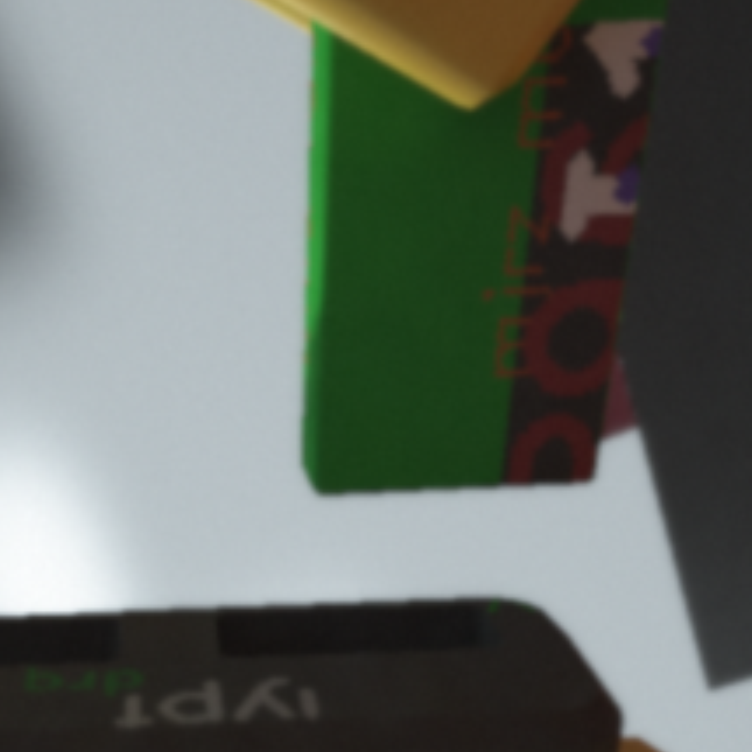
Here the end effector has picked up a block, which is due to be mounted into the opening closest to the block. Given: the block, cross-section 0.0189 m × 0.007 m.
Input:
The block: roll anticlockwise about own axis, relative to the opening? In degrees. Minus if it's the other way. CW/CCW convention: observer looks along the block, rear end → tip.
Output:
2

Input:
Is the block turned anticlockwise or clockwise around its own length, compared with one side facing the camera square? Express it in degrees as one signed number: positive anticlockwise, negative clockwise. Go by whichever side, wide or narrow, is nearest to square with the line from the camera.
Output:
14
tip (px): (443, 476)
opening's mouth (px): (355, 630)
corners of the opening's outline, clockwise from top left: (214, 614), (481, 604), (506, 647), (219, 658)
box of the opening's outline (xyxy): [214, 604, 506, 658]
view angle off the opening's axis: 68 degrees
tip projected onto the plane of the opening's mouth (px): (431, 628)
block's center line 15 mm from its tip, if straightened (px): (463, 233)
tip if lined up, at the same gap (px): (362, 479)
